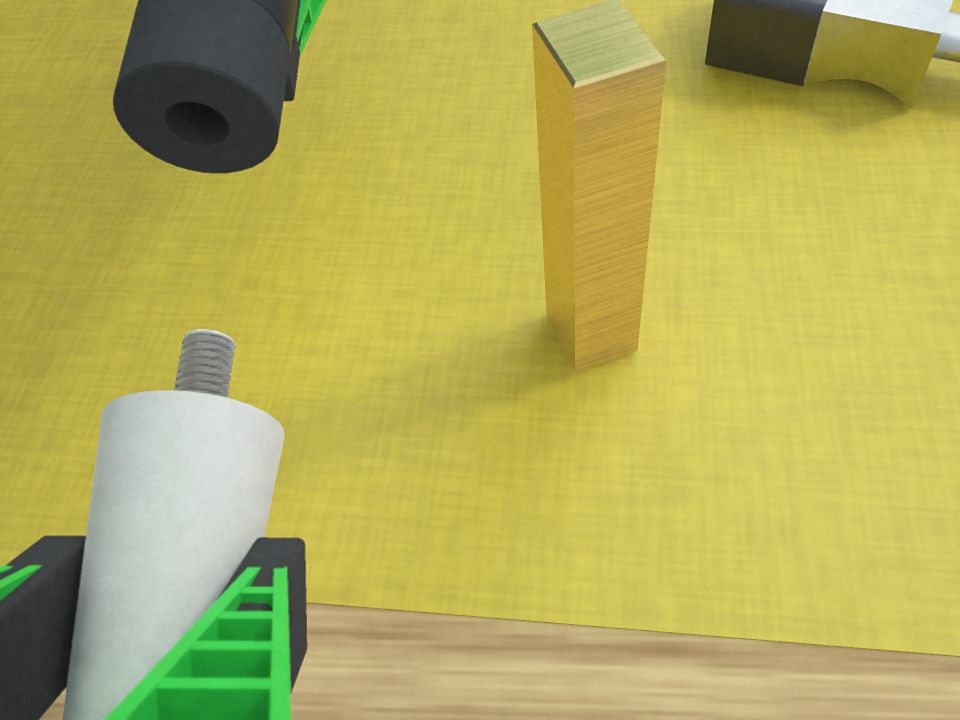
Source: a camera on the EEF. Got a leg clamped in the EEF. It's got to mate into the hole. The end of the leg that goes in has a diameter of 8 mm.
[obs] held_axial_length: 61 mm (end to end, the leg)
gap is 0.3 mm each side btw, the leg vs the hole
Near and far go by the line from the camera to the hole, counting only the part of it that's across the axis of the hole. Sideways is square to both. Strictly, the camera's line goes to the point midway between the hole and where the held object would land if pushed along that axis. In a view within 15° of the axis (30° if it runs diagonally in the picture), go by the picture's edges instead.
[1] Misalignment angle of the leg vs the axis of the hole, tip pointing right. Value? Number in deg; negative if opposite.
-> 0
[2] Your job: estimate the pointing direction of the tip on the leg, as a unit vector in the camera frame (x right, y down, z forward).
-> [0.00, -0.89, 0.46]
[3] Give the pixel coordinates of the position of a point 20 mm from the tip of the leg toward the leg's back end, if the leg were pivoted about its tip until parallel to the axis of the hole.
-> (189, 465)
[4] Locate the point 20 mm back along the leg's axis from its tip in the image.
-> (189, 465)
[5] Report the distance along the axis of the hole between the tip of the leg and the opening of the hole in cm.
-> 2.19 cm
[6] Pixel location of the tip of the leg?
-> (209, 341)
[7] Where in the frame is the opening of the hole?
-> (197, 123)
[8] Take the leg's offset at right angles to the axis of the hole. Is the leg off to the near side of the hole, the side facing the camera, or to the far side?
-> far
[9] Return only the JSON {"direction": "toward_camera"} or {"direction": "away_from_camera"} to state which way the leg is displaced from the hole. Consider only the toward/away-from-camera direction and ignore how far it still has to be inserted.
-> {"direction": "away_from_camera"}
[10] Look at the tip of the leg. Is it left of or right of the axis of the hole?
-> Right
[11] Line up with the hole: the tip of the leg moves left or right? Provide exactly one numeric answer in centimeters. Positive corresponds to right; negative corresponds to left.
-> -0.70
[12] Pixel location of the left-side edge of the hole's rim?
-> (164, 116)
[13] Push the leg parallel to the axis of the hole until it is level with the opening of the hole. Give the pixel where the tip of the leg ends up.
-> (229, 223)
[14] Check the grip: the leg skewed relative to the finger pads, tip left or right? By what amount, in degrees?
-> 0 deg
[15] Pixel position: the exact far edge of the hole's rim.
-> (194, 143)
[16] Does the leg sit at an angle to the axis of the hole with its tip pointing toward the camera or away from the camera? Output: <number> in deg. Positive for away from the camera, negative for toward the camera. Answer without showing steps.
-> 0
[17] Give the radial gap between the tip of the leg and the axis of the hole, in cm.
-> 2.32
